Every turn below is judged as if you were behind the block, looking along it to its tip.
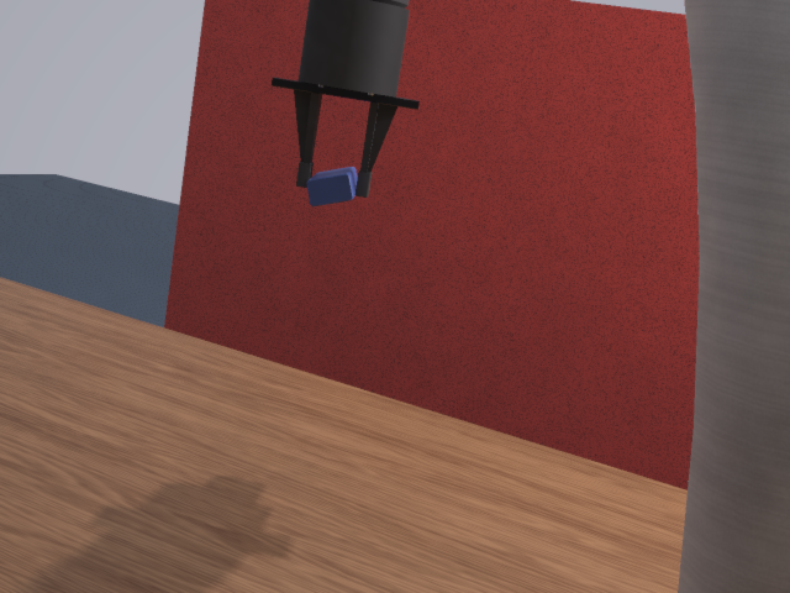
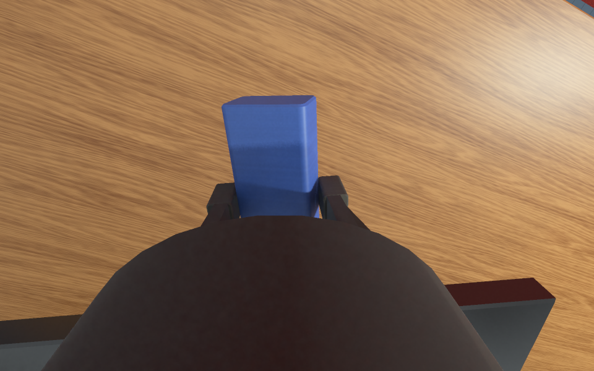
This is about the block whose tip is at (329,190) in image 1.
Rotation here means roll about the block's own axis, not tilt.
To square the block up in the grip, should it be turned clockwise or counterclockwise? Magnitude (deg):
18.7° counterclockwise

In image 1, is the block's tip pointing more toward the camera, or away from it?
Toward
